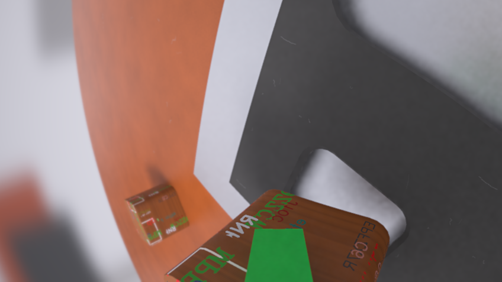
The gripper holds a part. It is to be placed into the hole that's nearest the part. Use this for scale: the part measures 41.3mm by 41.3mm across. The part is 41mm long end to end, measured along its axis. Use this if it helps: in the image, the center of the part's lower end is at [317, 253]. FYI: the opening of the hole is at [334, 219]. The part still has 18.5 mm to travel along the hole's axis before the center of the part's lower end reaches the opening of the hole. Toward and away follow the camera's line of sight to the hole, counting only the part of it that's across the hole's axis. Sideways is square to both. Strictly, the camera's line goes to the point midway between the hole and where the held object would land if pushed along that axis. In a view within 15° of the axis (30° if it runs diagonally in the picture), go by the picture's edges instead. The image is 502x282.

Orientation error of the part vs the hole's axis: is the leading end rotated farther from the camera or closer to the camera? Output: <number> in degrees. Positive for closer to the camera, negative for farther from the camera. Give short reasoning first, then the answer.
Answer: If it were straight, the part would be seen about 55° from end-on
It's seen about 50° from end-on
Its rear end leans 55 - 50 = 5° closer to the camera, so its leading end points farther from the camera
Final answer: -5

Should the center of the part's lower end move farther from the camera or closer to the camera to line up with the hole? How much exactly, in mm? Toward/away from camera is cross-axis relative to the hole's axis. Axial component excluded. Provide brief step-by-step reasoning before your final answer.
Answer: Leading end at [317, 253], hole at [334, 219]
Gap along the axis ≈ 18.5 mm
Pushed straight in, it lands at [346, 223]
Its miss has a component of 5.6 px closer to the camera
Scale that way ≈ 1.86 px/mm
Offset = 5.6 / 1.86 = 3.0 mm
Final answer: farther, 3.0 mm

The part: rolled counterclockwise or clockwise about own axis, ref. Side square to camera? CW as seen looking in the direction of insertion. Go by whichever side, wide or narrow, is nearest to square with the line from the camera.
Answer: counterclockwise

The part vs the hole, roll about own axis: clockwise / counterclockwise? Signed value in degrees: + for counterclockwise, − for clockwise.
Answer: 23

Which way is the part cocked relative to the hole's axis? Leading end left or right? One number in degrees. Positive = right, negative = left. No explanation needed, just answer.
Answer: -9

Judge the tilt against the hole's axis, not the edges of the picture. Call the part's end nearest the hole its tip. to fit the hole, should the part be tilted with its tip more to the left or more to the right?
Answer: right
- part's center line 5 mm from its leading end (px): [310, 263]
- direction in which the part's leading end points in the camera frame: [0.52, -0.28, 0.81]
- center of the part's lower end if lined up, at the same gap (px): [303, 247]
